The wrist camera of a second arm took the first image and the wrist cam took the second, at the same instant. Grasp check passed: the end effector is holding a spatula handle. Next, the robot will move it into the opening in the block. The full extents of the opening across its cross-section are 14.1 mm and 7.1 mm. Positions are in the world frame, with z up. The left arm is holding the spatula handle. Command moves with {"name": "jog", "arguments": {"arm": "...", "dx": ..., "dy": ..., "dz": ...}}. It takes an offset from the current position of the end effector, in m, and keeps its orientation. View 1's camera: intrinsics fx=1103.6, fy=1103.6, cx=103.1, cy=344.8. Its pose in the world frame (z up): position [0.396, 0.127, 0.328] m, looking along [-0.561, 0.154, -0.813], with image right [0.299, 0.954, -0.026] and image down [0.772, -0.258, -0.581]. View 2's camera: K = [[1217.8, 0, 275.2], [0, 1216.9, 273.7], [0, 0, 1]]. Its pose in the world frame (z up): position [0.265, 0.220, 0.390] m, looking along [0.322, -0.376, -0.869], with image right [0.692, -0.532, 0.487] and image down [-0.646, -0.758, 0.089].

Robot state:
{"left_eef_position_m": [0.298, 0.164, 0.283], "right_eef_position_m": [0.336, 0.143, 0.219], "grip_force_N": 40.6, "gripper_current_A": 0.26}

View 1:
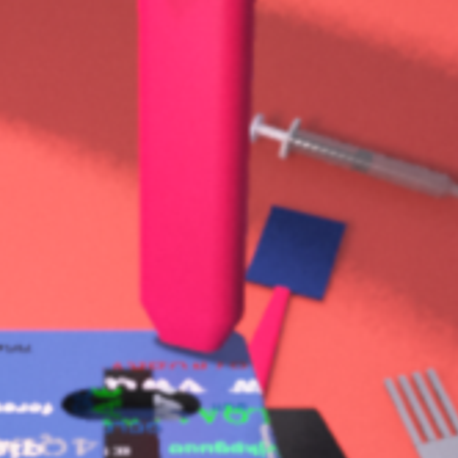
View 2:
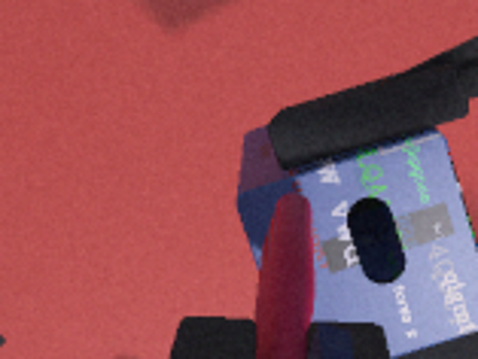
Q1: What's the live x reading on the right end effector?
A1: 0.336

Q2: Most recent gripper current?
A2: 0.26 A

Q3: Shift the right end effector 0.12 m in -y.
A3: {"name": "jog", "arguments": {"arm": "right", "dx": 0.000, "dy": -0.120, "dz": 0.000}}
